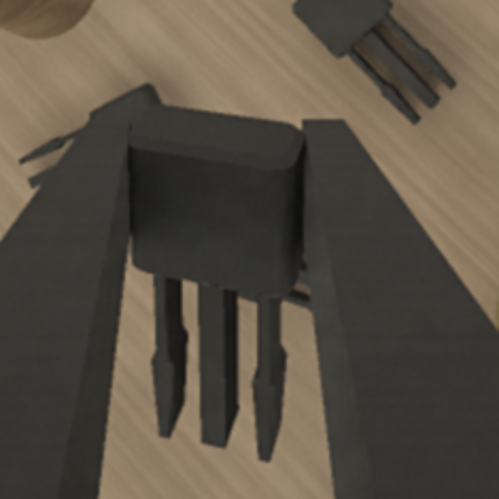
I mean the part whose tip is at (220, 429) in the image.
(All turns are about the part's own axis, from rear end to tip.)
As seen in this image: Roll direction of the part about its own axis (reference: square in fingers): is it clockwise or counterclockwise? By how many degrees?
Clockwise, 17°

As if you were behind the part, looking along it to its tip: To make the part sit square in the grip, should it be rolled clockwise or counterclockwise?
Counterclockwise

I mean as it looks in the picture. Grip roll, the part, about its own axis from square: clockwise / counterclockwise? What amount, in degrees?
Clockwise, 17°

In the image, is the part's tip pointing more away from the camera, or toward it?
Away
